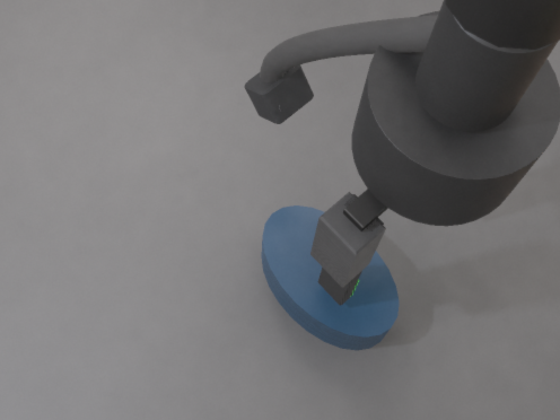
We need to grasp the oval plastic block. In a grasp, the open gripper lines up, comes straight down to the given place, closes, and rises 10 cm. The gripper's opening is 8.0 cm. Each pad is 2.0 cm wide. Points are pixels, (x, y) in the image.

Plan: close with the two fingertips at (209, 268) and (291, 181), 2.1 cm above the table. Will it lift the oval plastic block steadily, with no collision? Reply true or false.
false
